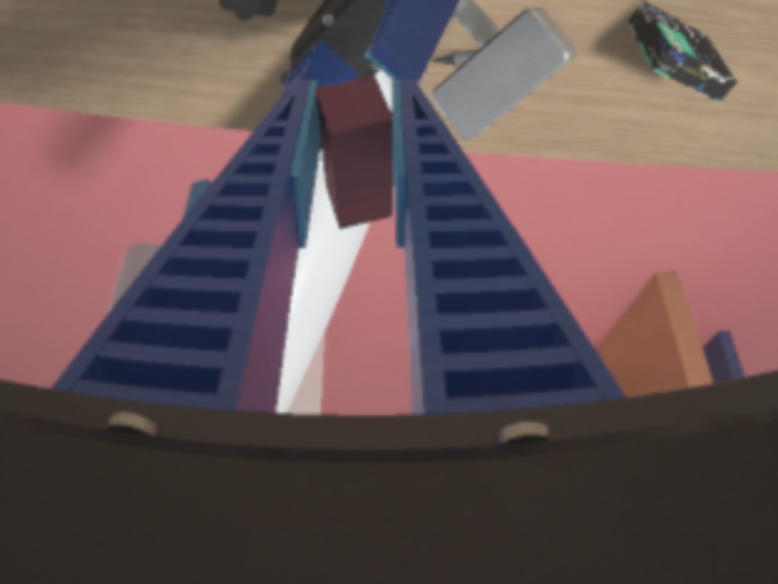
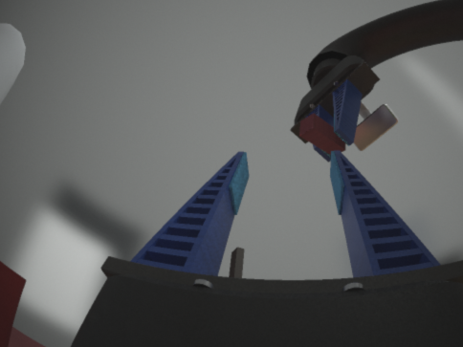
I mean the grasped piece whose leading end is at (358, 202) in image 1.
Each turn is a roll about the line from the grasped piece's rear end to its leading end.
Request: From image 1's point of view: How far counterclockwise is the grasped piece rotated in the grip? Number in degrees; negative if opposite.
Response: 17
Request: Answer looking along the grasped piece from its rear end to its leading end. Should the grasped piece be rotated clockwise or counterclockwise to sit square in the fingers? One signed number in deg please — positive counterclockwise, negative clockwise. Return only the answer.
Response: -17
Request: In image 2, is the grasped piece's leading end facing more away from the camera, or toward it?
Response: Toward
